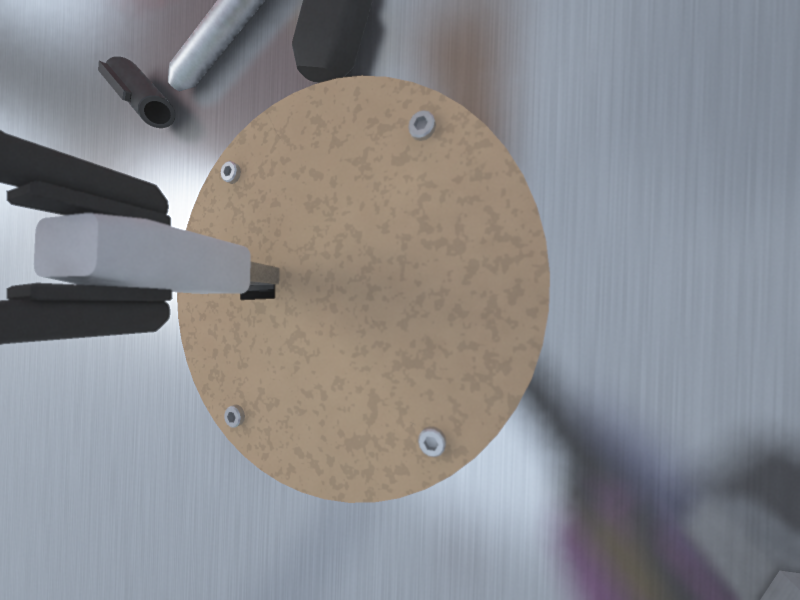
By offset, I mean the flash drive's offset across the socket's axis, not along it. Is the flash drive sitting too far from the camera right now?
No
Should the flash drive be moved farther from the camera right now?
Yes
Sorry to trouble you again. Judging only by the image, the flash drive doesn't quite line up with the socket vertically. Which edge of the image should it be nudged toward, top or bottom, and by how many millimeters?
Bottom, 4 mm
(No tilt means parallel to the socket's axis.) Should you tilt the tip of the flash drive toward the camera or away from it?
toward
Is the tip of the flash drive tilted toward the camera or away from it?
away
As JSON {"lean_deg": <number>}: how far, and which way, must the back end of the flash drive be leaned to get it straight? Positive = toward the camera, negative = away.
{"lean_deg": -5}
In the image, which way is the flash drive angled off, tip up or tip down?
Tip down
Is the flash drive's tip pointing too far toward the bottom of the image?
Yes
